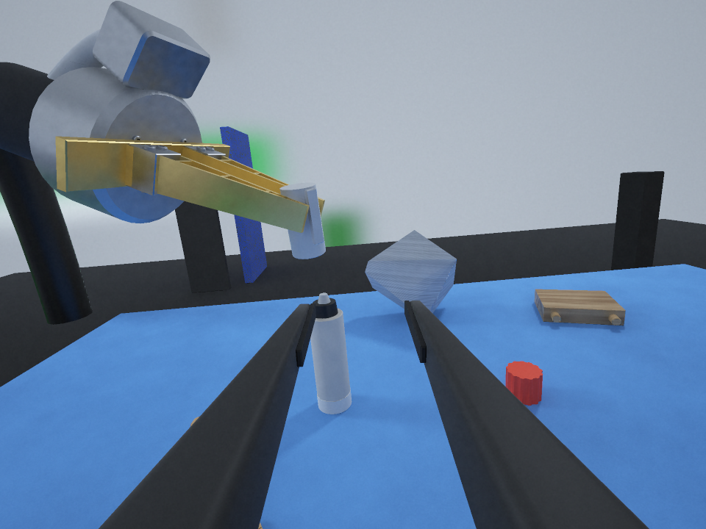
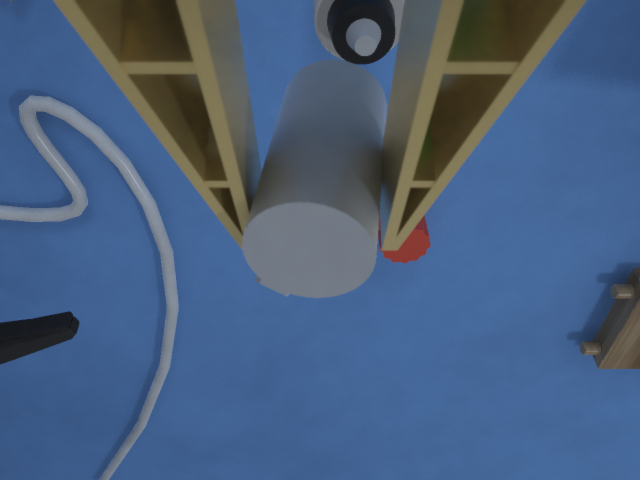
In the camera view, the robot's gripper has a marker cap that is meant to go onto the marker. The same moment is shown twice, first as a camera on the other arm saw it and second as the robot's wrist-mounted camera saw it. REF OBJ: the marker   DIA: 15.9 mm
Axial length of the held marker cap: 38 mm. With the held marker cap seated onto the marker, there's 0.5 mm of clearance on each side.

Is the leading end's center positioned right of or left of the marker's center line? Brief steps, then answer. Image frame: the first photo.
Leading end at (309, 252), marker at (323, 294)
Gap along the axis ≈ 27.8 mm
Pushed straight on, it lands at (314, 298)
Its miss has a component of 9.1 px left
Scale that way ≈ 1.68 px/mm
Offset = 9.1 / 1.68 = 5.4 mm
Answer: Left
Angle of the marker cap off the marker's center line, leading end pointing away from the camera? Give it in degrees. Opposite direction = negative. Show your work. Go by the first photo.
If it were straight, the marker cap would be seen about 78° from end-on
It's seen about 70° from end-on
Its back end leans 78 - 70 = 8° toward the camera, so its leading end points away from the camera
Answer: 8
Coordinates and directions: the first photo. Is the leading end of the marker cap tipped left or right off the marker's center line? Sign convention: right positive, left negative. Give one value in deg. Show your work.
Leading end at (309, 252)
30 mm back along its center line: (300, 201)
If it were straight, that would be at (303, 199)
The difference has a component of 2.8 px left
At about 1.86 px/mm, that's 2.8 / 1.86 = 1.5 mm
Its back end leans asin(1.5 / 30) = 3° that way, so its leading end points right
Answer: 3
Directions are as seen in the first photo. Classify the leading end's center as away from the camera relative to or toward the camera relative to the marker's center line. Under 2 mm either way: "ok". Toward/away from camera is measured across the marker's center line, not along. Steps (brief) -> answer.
The first photo: leading end at (309, 252), marker at (323, 294)
The second photo: leading end at (334, 106), marker at (365, 46)
Let g be the gap along the axis, d the offset away from the first photo's camera, and s the offset to the right in the first photo
s ≈ -5.4 mm
In the first photo it looks 24.2 mm out along the axis: 0.95 g + 0.32 d = 24.2
In the second photo it looks -7.5 mm across the axis (right is positive): 0.98 d + 0.2 s = -7.5
Solving: g = 27.7 mm, d = -6.6 mm
Answer: Toward
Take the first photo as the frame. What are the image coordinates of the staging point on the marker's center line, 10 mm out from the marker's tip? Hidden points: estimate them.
(321, 278)
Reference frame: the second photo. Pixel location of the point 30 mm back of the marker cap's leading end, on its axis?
(315, 215)
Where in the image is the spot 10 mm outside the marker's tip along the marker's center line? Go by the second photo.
(369, 68)
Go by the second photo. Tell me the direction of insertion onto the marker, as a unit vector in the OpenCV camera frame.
[-0.03, -0.69, 0.72]
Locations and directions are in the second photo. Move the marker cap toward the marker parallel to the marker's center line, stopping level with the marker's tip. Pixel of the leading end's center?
(328, 36)
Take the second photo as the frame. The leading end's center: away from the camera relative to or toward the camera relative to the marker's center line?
Toward
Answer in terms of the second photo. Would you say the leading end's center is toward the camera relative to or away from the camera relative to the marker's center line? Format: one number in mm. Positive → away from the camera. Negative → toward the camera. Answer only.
-3.6
